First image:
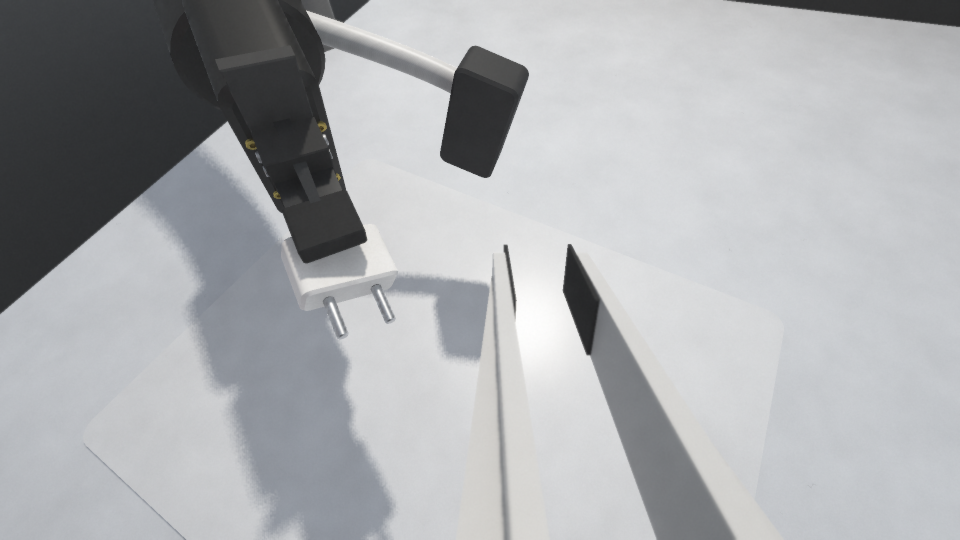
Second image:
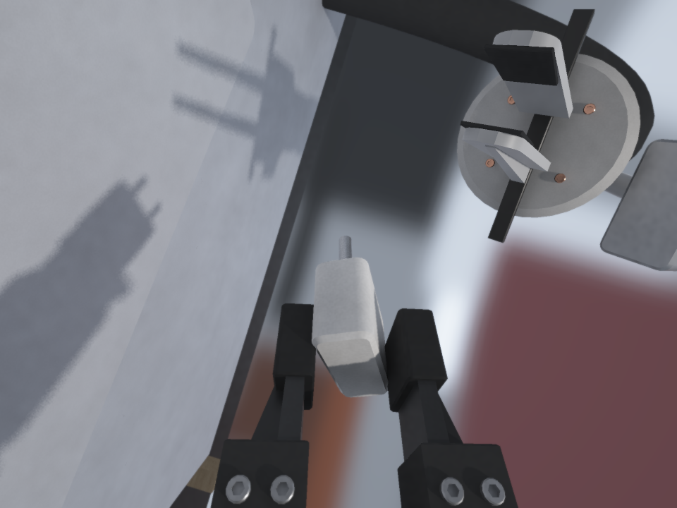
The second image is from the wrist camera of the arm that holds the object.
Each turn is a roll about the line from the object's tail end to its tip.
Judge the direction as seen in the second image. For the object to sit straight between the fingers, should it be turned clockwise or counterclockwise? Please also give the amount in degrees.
17.8° clockwise

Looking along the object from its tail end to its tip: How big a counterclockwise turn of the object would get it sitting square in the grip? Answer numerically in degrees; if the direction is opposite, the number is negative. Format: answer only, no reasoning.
-17.8

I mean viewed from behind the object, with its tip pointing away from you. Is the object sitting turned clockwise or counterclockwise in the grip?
Counterclockwise

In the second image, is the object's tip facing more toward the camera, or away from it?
Away
